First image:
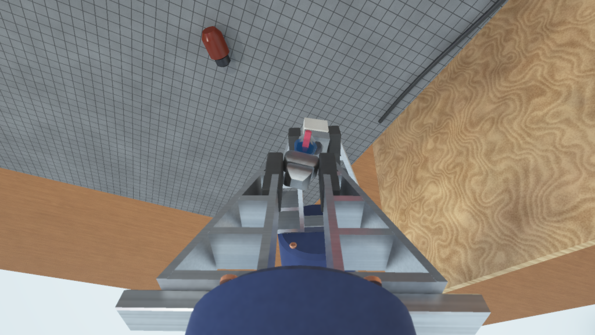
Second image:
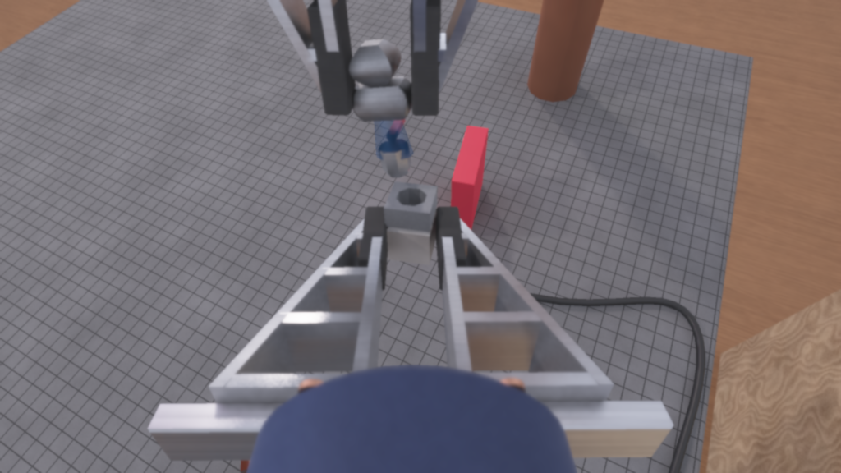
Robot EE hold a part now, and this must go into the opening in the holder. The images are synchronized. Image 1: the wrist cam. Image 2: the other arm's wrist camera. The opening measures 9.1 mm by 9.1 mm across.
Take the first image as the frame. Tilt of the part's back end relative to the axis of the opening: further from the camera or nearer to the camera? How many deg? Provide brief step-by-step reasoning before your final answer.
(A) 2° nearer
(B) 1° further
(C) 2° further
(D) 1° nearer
Leading end at (307, 139)
30 mm back along its center line: (299, 171)
If it were straight, that would be at (308, 172)
The difference has a component of 1.5 px nearer to the camera
At about 1.73 px/mm, that's 1.5 / 1.73 = 0.9 mm
Its back end leans asin(0.9 / 30) = 2° that way, so its leading end points further from the camera
=> A
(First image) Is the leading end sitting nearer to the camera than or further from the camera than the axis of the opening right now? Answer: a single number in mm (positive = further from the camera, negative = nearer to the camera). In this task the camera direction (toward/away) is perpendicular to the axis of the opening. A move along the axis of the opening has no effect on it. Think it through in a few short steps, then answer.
The first image: leading end at (307, 139), opening at (315, 148)
The second image: leading end at (398, 171), opening at (411, 196)
Let g be the gap along the axis, d the offset away from the first image's camera, and s the offset to the right in the first image
s ≈ -4.0 mm
In the first image it looks -5.1 mm out along the axis: 0.54 g + 0.84 d + 0.02 s = -5.1
In the second image it looks 8.1 mm out along the axis: 0.8 g - 0.6 d = 8.1
Solving: g = 3.8 mm, d = -8.4 mm
=> -8.4
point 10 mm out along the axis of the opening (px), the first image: (315, 158)
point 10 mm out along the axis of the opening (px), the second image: (410, 169)
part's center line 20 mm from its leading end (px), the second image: (386, 113)
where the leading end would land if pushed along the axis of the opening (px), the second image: (398, 181)
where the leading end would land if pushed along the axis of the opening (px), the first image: (307, 135)
